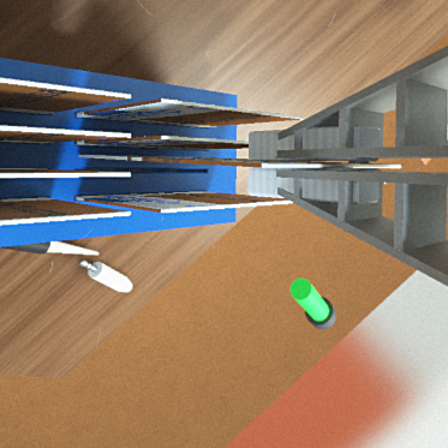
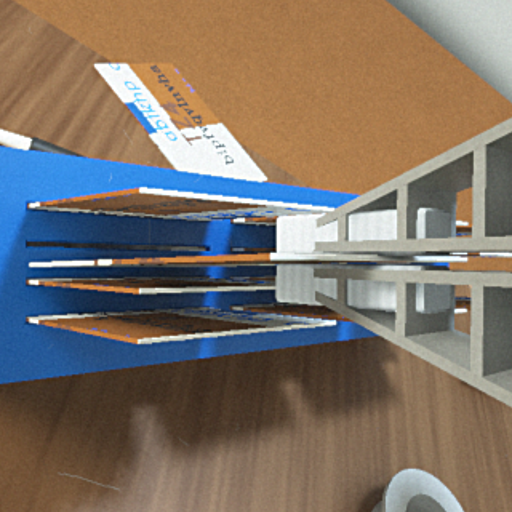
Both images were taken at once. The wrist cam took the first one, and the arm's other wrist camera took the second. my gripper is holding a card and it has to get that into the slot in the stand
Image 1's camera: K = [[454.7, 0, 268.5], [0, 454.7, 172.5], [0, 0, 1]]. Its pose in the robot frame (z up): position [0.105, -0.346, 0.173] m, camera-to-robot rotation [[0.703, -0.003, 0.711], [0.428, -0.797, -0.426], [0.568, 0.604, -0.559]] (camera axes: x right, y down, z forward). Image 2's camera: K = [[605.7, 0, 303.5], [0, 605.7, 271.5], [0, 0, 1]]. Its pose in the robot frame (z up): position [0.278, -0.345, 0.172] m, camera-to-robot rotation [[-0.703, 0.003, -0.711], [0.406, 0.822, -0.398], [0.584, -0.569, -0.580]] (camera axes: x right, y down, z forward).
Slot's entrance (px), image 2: (130, 246)
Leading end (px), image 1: (151, 157)
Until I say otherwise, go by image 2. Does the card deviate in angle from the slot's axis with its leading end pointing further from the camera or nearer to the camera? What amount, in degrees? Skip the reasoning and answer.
0°
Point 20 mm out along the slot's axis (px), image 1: (179, 171)
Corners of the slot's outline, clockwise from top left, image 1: (78, 168), (205, 168), (205, 172), (78, 172)
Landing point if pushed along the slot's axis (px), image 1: (149, 157)
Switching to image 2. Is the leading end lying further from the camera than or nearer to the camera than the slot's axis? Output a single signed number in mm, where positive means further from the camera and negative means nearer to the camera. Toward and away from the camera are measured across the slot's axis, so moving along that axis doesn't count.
-0.3
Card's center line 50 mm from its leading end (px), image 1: (242, 161)
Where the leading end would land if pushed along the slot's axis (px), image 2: (129, 264)
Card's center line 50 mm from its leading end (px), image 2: (251, 261)
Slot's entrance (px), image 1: (149, 170)
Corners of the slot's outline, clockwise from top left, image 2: (31, 241), (208, 246), (208, 251), (31, 246)
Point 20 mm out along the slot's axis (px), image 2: (170, 246)
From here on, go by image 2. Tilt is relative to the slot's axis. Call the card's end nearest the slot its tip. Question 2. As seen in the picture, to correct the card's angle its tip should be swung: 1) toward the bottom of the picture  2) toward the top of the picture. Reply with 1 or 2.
2
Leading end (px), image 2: (131, 264)
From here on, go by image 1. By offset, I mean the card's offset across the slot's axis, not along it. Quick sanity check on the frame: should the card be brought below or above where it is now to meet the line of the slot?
Below
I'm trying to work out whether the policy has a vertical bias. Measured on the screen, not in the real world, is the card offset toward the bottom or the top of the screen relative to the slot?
Top
